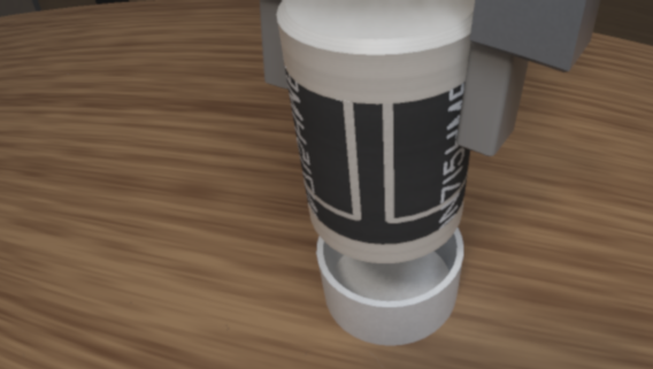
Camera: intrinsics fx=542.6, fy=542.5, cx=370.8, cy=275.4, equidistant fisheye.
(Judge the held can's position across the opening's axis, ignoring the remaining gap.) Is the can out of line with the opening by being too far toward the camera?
Yes
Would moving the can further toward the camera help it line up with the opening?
No
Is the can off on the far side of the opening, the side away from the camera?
No
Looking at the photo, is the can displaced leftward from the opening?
Yes
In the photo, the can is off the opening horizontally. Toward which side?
The left side
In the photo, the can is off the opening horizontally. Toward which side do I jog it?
The right side
